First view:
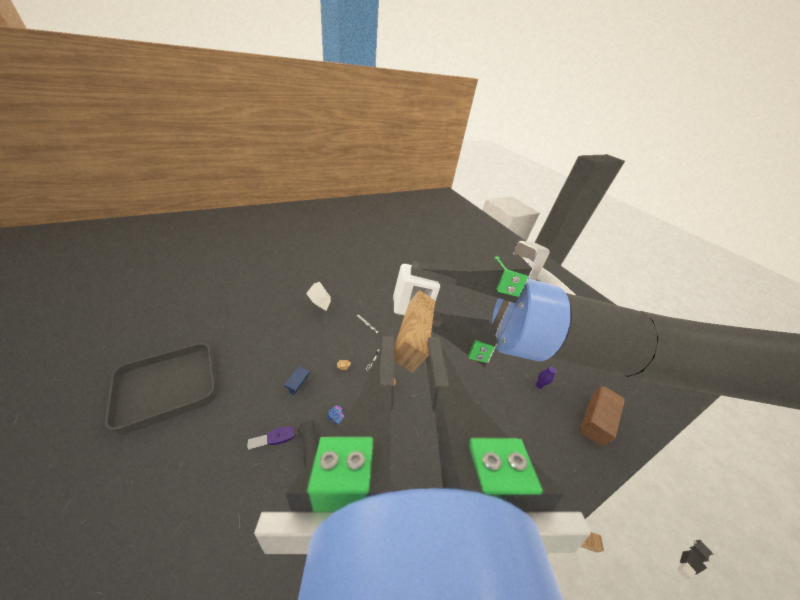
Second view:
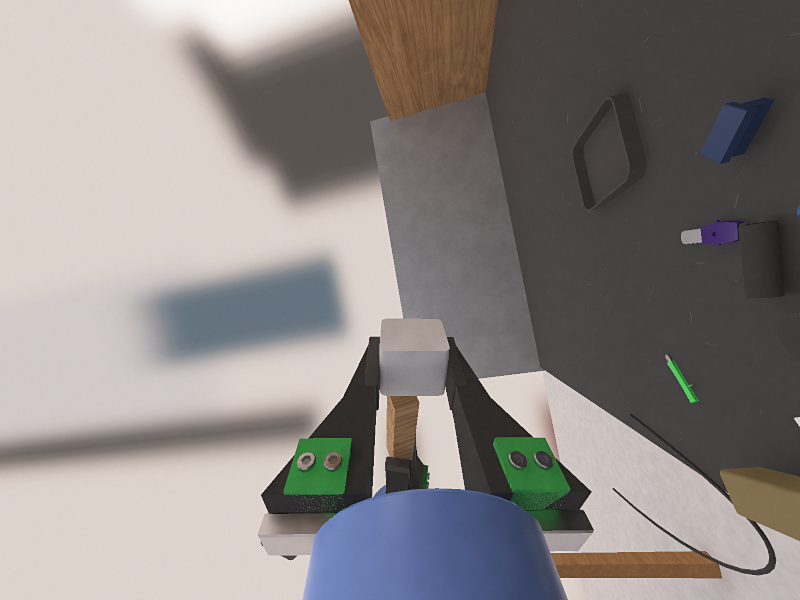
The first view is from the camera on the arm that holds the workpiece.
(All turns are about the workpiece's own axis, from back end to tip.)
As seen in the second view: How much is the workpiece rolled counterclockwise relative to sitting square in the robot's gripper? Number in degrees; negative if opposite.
30

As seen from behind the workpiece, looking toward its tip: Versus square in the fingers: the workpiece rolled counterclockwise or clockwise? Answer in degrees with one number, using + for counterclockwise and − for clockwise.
-30

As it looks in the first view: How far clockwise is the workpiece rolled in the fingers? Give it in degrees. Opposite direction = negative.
30

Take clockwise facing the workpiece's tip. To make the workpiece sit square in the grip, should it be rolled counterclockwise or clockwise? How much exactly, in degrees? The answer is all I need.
Clockwise, 30 deg
